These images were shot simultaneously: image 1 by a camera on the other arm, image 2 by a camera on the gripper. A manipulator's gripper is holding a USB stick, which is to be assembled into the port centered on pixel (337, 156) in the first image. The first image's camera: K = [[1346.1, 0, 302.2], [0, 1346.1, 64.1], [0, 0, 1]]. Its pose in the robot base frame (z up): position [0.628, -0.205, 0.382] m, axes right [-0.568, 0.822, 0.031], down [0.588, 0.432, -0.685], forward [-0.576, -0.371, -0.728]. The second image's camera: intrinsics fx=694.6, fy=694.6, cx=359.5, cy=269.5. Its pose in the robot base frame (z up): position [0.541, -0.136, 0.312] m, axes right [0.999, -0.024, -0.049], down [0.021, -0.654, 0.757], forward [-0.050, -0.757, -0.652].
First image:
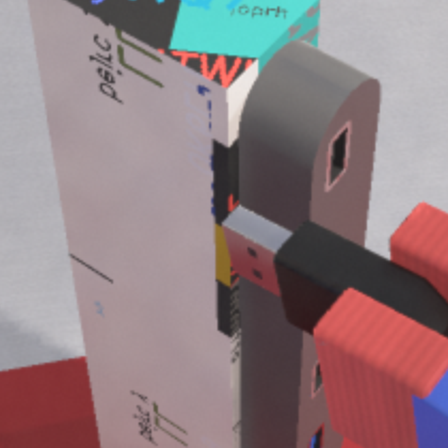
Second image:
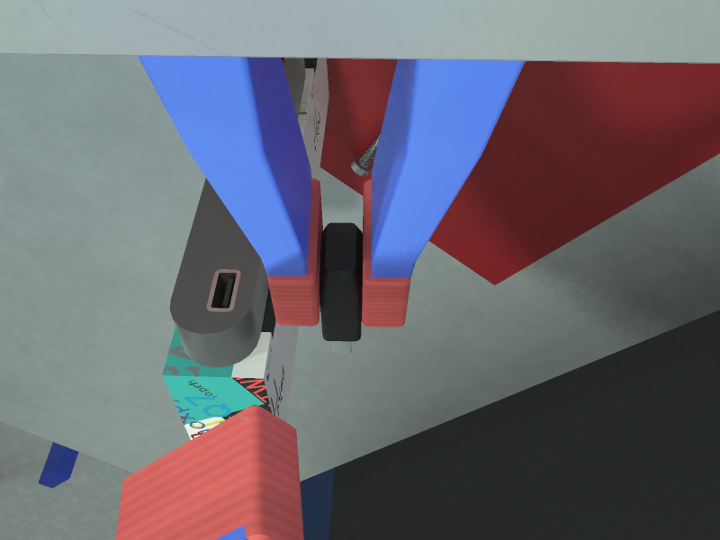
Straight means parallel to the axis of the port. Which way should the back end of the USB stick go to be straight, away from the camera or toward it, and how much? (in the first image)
Away from the camera, 8.9 degrees.
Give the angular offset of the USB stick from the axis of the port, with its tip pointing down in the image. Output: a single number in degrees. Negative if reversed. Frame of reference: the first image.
3.0
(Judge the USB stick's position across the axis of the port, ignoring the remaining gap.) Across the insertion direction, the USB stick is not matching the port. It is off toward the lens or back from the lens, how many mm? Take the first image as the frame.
Toward the lens, 30.7 mm.
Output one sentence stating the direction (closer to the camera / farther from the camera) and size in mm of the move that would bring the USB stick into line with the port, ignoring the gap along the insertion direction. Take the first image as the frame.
Move it 30.7 mm farther from the camera.
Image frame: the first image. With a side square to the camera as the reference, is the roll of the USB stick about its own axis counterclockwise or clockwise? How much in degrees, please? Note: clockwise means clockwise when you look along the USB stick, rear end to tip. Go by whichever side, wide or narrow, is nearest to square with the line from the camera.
Clockwise, 29.0°
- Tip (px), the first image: (235, 238)
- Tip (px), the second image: (343, 332)
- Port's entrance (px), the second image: (224, 290)
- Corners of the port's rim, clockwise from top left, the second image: (219, 272), (236, 272), (229, 308), (210, 307)
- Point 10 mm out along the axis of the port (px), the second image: (217, 266)
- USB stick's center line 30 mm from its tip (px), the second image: (341, 270)
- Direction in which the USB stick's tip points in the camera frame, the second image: [-0.01, 0.52, 0.85]
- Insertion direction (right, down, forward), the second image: [0.02, 0.65, 0.76]
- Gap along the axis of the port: 2.2 mm
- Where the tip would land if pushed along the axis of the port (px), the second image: (343, 337)
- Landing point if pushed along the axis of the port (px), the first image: (224, 231)
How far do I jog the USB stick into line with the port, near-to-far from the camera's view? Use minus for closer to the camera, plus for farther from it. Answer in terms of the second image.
+22.9 mm
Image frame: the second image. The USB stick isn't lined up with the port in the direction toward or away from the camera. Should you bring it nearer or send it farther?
Farther
